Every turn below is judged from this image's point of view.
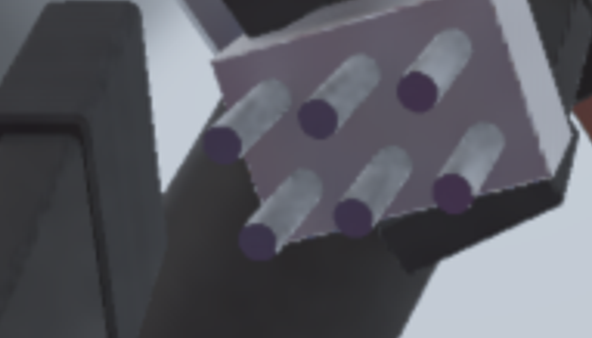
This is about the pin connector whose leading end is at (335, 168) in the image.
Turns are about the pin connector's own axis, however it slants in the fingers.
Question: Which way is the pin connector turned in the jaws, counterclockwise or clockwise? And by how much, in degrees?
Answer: Clockwise, 12°
